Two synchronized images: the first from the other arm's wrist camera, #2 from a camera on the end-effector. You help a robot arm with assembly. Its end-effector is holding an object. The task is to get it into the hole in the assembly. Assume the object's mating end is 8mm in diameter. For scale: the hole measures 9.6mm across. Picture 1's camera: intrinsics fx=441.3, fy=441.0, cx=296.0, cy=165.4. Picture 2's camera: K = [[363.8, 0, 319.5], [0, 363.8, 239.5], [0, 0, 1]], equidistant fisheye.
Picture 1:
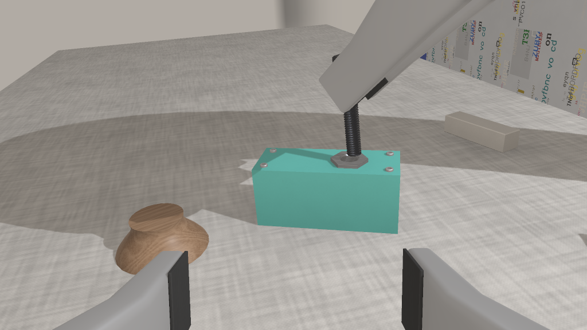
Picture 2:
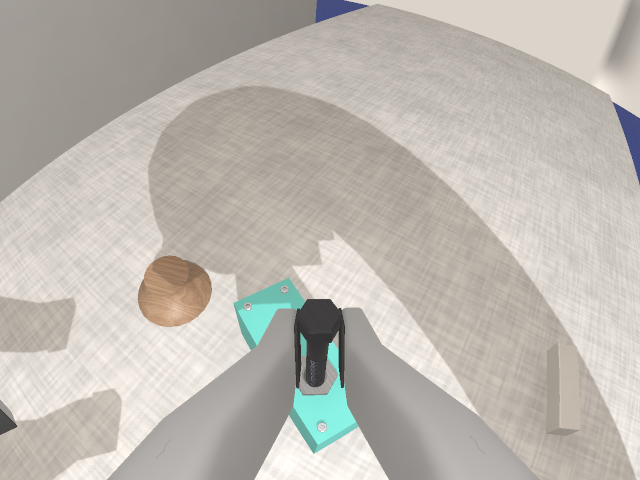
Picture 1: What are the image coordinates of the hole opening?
[349, 157]

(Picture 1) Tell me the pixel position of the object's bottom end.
[354, 153]

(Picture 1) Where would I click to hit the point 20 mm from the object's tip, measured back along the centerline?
[351, 118]

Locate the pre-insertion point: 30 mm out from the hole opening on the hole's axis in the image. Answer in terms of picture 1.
[348, 105]

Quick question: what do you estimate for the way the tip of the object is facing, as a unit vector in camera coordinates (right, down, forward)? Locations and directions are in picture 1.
[0.13, 0.91, 0.40]

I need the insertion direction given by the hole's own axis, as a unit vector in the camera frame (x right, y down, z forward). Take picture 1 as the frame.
[0.06, 0.90, 0.42]

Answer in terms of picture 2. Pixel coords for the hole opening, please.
[314, 374]

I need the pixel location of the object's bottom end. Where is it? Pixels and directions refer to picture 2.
[315, 379]

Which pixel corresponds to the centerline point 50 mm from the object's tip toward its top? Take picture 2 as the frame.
[319, 319]

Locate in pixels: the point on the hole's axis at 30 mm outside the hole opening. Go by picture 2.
[318, 348]

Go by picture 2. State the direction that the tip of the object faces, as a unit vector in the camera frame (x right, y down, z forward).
[-0.04, 0.69, 0.72]

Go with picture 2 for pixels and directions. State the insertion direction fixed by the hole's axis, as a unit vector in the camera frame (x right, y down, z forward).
[-0.06, 0.64, 0.76]

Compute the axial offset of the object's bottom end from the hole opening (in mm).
3 mm

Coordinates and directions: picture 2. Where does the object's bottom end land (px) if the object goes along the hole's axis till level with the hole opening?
[314, 381]

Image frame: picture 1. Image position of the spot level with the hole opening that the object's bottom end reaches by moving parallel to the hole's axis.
[354, 159]

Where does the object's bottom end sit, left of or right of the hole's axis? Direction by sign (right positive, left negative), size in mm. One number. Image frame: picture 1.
+3

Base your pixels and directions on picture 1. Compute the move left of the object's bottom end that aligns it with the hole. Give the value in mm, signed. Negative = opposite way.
+3

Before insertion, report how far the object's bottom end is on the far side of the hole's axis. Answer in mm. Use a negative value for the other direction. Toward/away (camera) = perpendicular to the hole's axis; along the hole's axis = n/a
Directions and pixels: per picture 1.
-2

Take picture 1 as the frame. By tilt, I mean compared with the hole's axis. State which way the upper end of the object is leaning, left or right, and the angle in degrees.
Left, 4 degrees

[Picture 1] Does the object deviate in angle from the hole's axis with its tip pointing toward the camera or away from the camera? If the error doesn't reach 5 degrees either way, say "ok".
ok
